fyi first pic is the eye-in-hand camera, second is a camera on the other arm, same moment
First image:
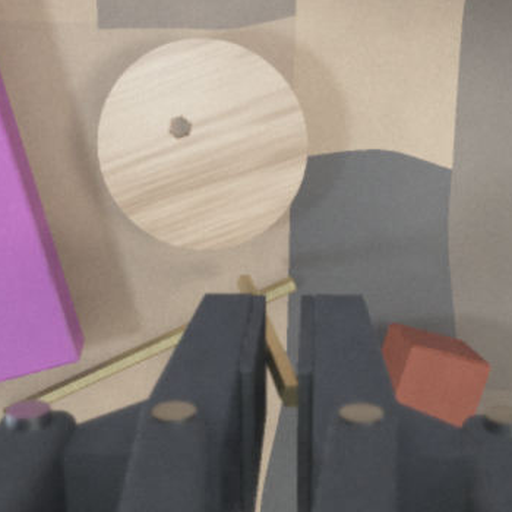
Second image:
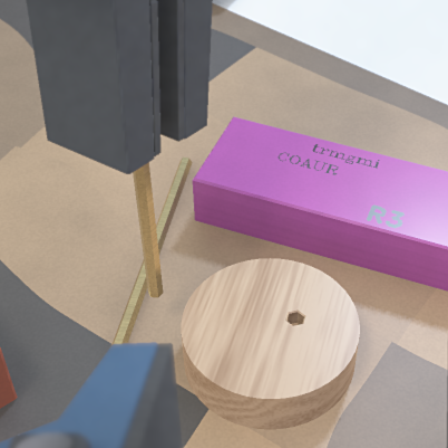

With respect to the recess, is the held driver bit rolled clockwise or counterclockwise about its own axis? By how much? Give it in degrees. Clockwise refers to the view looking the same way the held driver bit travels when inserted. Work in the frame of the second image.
clockwise, 19.0 deg
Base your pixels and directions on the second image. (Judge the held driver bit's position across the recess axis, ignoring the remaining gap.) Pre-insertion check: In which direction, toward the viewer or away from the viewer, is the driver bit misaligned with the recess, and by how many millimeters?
Away from the viewer, 9.5 mm
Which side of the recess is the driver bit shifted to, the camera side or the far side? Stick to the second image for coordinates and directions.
The far side, 9.5 mm.
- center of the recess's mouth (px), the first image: [180, 127]
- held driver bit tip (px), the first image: [244, 282]
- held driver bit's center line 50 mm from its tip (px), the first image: [272, 349]
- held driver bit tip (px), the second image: [155, 293]
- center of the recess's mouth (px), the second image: [295, 318]
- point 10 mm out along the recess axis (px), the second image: [297, 291]
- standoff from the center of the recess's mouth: 0.2 mm
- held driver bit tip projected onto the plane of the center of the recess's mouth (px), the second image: [155, 293]
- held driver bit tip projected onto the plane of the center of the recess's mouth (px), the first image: [244, 282]
